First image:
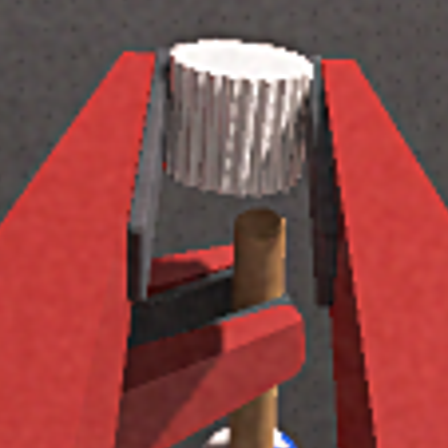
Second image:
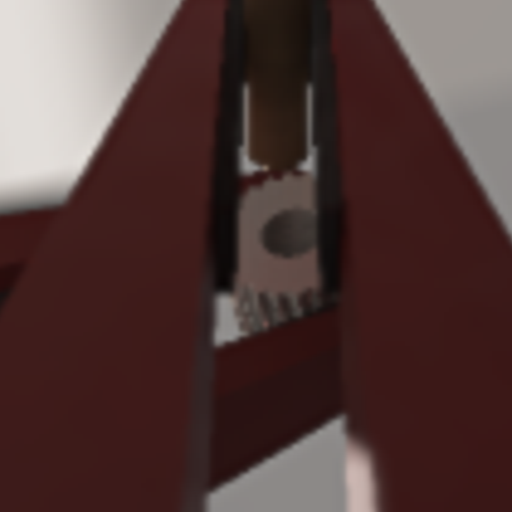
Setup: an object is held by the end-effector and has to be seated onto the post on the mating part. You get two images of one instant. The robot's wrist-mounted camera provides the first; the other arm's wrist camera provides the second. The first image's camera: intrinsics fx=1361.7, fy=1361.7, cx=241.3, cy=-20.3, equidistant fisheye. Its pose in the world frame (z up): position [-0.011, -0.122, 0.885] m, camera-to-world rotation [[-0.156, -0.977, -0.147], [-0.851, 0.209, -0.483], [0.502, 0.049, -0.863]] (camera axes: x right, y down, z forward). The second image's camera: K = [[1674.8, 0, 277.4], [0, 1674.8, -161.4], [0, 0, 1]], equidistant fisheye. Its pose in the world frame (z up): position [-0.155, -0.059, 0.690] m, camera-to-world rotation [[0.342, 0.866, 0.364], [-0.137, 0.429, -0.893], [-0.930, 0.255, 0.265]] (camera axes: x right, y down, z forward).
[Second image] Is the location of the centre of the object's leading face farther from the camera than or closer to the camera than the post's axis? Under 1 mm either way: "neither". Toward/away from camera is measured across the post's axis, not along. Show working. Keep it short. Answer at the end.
The second image: leading end at (292, 232), post at (277, 156)
The first image: leading end at (230, 170), post at (260, 219)
Let g be the gap along the axis, d the offset away from the second image's camera, and s the offset to the right in the second image
s ≈ 1.5 mm
In the second image it looks 8.0 mm out along the axis: 0.8 g - 0.6 d = 8.0
In the first image it looks -3.8 mm across the axis (right is positive): 0.9 d - 0.44 s = -3.8
Solving: g = 7.4 mm, d = -3.5 mm
Answer: closer
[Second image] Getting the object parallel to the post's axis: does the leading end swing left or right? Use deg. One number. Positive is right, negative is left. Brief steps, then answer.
Leading end at (292, 232)
10 mm back along its center line: (309, 291)
If it were straight, that would be at (292, 304)
The difference has a component of 17.4 px right
At about 9.31 px/mm, that's 17.4 / 9.31 = 1.9 mm
Its rear end leans asin(1.9 / 10) = 11° that way, so its leading end points left
Answer: +11
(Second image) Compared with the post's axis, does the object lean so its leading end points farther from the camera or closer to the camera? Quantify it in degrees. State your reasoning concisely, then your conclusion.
Leading end at (292, 232)
10 mm back along its center line: (309, 291)
If it were straight, that would be at (292, 304)
The difference has a component of 10.4 px farther from the camera
At about 6.08 px/mm, that's 10.4 / 6.08 = 1.7 mm
Its rear end leans asin(1.7 / 10) = 10° that way, so its leading end points closer to the camera
Answer: closer, 10°
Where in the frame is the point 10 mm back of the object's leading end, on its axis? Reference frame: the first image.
(239, 91)
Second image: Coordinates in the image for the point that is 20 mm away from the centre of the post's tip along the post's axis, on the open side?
(277, 301)
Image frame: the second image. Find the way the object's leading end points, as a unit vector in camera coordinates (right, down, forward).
[-0.19, -0.80, -0.57]
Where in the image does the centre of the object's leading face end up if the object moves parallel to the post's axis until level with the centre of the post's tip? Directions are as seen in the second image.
(292, 177)
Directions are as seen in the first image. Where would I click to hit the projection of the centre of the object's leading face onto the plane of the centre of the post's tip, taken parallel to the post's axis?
(229, 219)
